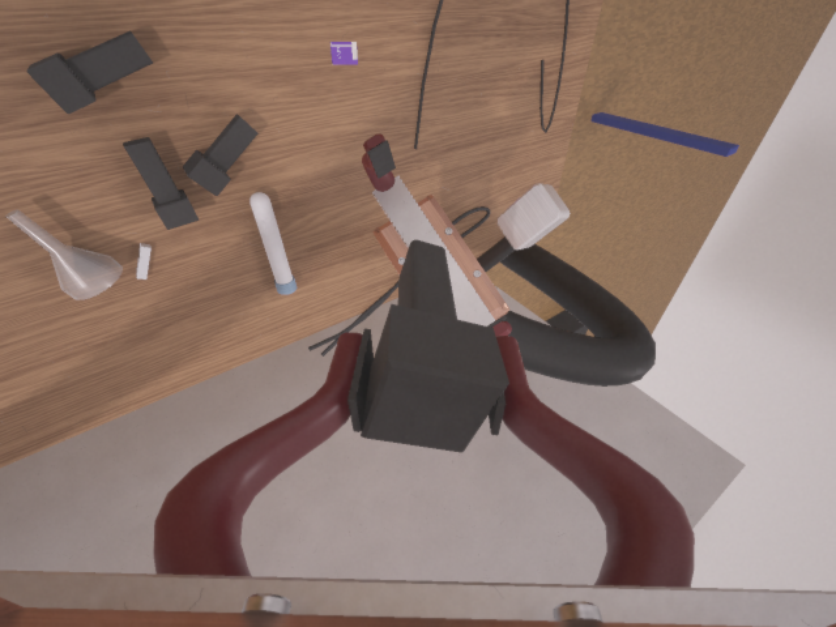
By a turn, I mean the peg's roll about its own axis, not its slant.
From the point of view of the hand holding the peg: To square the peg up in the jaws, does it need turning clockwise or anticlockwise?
anticlockwise
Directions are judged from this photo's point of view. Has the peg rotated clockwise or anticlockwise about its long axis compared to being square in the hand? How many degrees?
clockwise, 17.2°
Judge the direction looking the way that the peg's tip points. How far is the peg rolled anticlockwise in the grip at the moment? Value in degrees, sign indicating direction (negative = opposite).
-17.2
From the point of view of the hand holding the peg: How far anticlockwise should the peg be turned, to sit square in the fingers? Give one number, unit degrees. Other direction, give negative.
17.2
